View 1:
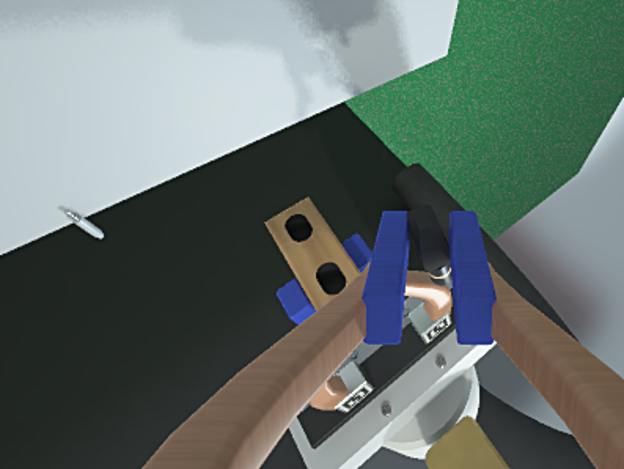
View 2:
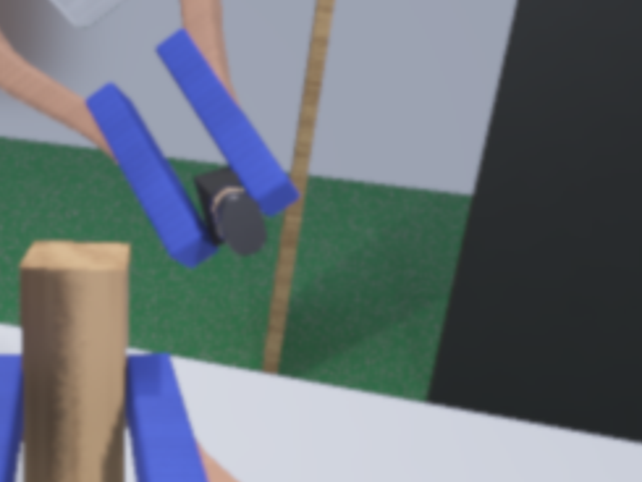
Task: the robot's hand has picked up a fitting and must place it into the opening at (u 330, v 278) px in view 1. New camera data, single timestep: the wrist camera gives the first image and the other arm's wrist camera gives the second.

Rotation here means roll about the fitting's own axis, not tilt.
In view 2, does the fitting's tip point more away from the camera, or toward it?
Toward
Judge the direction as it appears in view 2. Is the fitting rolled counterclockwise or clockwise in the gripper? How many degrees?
Clockwise, 20°
